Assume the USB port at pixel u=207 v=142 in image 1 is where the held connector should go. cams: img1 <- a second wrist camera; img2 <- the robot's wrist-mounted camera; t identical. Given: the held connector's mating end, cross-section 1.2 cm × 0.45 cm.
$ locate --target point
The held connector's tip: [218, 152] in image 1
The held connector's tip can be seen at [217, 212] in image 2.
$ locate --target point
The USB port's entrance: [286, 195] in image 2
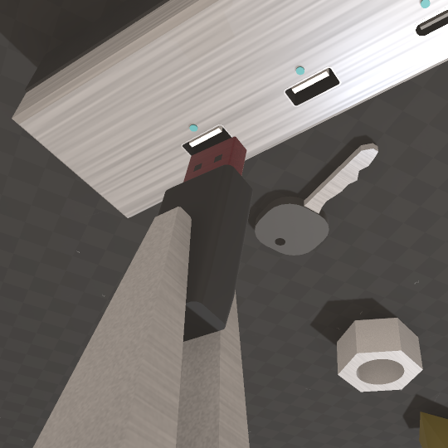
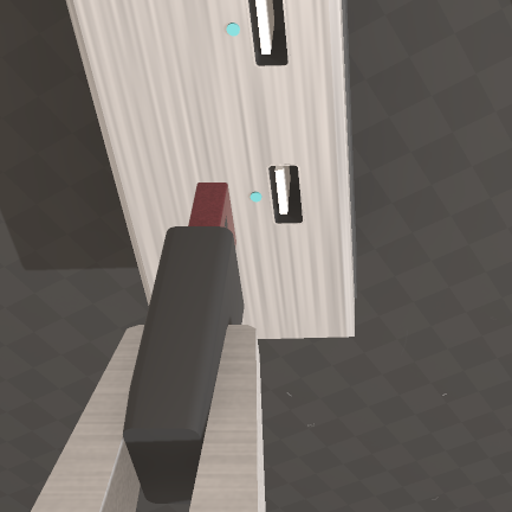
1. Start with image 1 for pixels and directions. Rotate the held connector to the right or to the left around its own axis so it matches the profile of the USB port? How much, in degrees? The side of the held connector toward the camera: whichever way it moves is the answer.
left, 1°
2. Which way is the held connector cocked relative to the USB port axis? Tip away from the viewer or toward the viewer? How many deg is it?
toward, 1°
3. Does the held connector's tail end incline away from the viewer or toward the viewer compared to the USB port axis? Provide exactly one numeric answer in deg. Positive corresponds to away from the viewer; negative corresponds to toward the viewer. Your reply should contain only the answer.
1
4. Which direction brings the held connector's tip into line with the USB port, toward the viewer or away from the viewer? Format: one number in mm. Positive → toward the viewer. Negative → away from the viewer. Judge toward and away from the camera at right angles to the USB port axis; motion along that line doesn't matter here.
-14.8
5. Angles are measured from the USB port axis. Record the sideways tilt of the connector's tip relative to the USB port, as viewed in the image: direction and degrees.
Right, 3°
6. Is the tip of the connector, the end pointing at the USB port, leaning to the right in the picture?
Yes
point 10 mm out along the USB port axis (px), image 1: [202, 167]
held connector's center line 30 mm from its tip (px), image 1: [192, 257]
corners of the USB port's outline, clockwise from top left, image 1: [181, 145], [220, 124], [233, 138], [194, 158]
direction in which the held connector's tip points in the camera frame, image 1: [0.05, -0.72, 0.69]
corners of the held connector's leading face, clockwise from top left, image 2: [196, 181], [227, 181], [237, 242], [208, 242]
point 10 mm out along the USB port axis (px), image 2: [283, 230]
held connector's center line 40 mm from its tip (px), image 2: [177, 432]
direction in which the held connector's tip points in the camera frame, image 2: [0.01, -0.74, 0.67]
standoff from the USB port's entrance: 21.3 mm
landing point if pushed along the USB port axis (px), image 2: [231, 134]
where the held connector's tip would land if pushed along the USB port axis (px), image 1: [228, 96]
